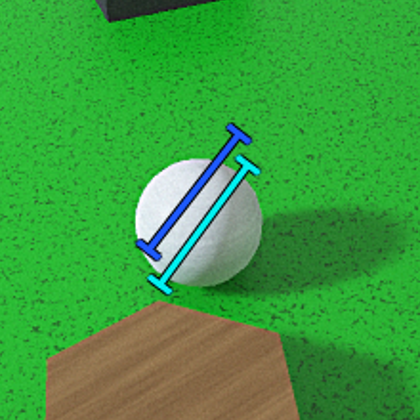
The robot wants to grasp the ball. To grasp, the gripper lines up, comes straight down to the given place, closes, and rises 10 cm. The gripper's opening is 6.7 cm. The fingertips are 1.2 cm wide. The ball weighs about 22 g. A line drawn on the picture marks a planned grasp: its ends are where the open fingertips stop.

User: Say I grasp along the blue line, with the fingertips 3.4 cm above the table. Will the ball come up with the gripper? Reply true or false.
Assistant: false
